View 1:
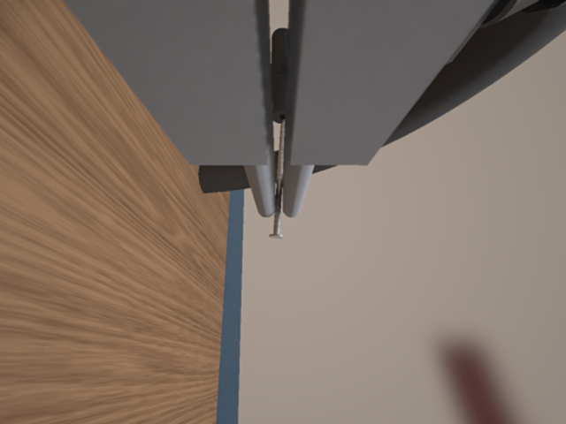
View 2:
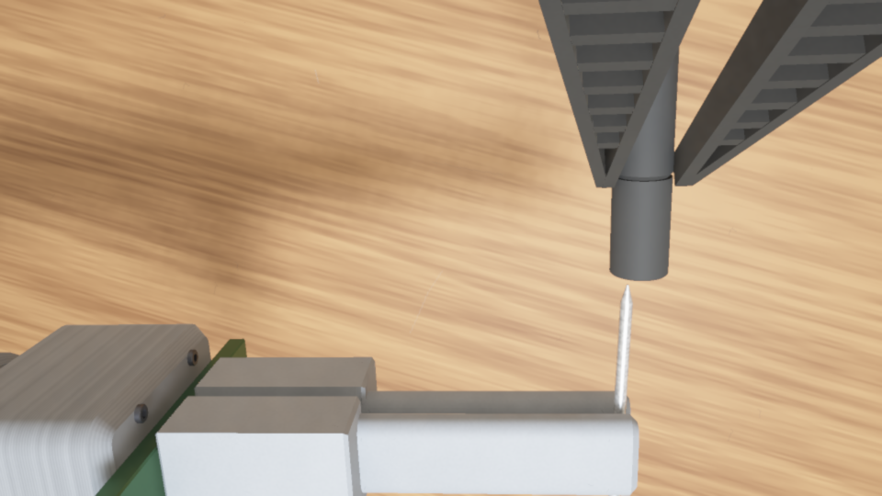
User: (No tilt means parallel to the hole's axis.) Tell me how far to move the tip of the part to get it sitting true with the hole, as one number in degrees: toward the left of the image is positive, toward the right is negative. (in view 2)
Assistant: 2°
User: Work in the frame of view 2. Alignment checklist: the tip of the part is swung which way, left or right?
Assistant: right
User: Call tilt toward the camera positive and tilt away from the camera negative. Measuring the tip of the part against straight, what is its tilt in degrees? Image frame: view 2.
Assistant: +3°
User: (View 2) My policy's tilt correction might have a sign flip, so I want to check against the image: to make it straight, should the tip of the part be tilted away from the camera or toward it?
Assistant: The tip should be tilted away from the camera.
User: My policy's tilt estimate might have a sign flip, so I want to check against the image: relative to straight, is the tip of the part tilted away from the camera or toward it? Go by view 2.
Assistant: The tip is tilted toward the camera.
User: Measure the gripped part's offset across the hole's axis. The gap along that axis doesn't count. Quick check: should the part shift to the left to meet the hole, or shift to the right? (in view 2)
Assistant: It should shift to the right.
